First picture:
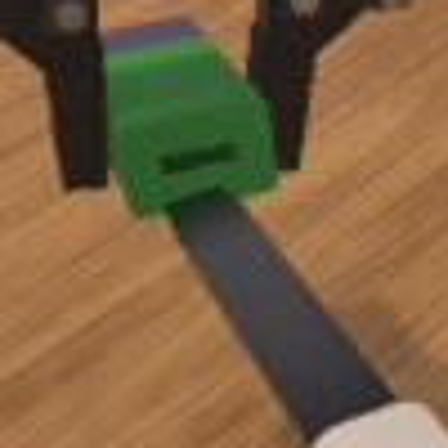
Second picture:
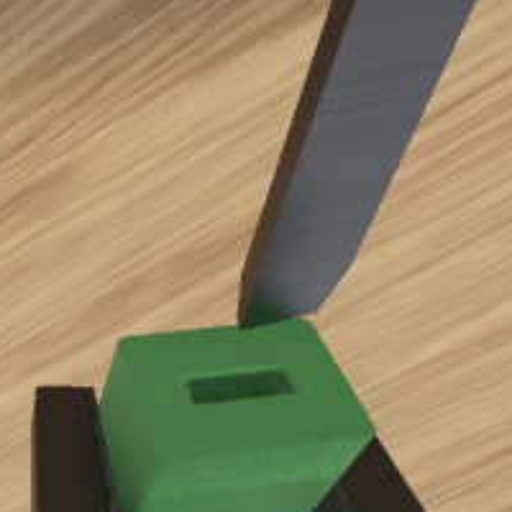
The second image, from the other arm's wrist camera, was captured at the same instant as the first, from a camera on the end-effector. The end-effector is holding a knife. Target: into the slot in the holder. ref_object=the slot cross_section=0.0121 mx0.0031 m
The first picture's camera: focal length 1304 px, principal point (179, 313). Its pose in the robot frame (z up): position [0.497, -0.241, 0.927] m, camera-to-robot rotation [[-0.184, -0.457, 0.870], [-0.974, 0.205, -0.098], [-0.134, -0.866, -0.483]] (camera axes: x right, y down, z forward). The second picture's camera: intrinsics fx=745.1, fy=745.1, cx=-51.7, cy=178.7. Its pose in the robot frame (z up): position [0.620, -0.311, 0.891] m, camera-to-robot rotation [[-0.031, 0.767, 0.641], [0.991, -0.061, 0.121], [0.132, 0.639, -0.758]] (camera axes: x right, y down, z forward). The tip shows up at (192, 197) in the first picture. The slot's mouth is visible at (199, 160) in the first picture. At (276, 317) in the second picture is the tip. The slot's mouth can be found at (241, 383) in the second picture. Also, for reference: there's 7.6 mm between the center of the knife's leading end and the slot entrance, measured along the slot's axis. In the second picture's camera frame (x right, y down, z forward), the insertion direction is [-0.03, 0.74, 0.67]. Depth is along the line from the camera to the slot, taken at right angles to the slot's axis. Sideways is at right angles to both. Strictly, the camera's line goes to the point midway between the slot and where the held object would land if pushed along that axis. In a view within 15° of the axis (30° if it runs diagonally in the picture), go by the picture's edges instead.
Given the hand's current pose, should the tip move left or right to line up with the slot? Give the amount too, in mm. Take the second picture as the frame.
0.1 mm left

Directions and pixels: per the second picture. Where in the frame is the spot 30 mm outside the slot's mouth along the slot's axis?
(342, 189)

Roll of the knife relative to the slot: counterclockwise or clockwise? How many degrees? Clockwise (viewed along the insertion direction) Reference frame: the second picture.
6° counterclockwise

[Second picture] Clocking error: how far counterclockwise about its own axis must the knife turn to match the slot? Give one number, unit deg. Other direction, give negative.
-6

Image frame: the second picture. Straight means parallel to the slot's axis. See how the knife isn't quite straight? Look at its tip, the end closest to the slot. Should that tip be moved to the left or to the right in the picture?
Left

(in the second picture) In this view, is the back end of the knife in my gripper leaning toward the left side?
Yes

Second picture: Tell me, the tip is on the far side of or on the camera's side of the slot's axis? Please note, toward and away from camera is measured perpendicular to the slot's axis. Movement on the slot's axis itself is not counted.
far side

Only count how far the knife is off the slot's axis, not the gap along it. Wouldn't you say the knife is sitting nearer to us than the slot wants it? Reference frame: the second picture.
No

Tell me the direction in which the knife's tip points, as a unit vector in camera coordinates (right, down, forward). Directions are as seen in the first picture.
[-0.25, -0.44, 0.87]

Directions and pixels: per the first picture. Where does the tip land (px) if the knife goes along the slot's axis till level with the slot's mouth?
(183, 182)

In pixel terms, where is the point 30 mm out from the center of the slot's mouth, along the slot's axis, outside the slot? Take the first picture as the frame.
(242, 227)

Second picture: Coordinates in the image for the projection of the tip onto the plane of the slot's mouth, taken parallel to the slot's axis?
(255, 358)

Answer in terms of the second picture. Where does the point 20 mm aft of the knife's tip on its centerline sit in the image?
(332, 179)

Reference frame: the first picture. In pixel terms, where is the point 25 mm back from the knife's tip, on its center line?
(237, 262)

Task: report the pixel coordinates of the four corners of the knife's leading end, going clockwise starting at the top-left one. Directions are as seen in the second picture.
(236, 322), (310, 305), (317, 312), (241, 330)

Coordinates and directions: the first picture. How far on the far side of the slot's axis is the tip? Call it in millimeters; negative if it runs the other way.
1.7

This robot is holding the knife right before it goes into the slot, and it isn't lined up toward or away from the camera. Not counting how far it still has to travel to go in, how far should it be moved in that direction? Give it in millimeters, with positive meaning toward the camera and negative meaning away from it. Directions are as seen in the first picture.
+1.7 mm
